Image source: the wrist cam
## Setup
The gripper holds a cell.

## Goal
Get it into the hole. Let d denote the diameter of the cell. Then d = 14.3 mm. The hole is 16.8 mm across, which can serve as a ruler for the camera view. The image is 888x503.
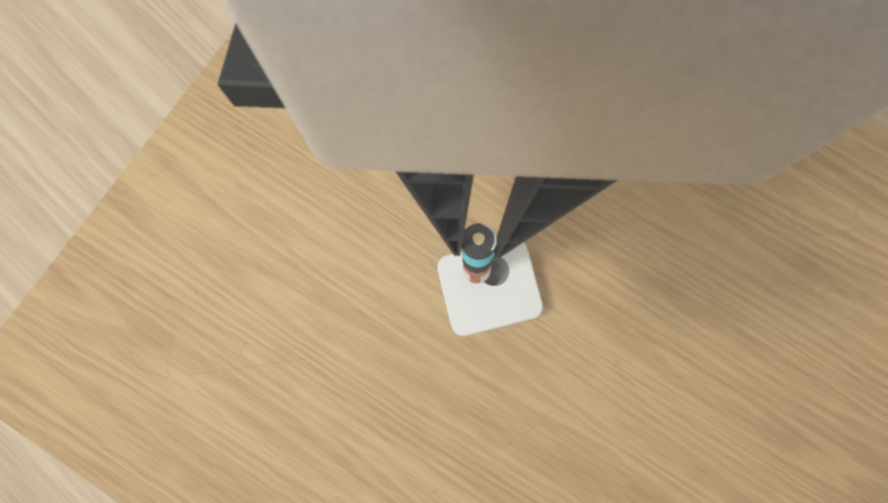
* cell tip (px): (476, 270)
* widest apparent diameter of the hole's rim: 31 px
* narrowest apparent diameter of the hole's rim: 30 px
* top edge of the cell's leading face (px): (476, 257)
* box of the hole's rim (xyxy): [478, 255, 509, 286]
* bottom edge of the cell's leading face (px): (476, 283)
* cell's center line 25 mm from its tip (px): (477, 257)
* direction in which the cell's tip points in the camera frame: [0.05, 0.30, 0.95]
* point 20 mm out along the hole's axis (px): (500, 268)
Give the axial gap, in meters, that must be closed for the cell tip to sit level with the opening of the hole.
Can't tell exactly from nearly end-on: probably 0.0000 to 0.0140 m. A side view would help.
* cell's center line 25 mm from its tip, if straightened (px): (481, 267)
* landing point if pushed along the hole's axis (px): (475, 270)
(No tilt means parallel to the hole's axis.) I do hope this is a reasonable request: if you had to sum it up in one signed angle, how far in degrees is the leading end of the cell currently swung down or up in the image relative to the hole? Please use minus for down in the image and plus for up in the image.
-11°
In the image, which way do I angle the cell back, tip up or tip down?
Tip up
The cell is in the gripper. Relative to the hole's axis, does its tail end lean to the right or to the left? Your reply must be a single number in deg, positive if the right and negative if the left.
-5
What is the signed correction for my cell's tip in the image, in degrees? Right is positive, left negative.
-5°
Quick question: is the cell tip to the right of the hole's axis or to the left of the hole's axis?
left
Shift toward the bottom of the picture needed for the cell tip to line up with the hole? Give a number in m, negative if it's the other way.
-0.0001
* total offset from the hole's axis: 0.0098 m
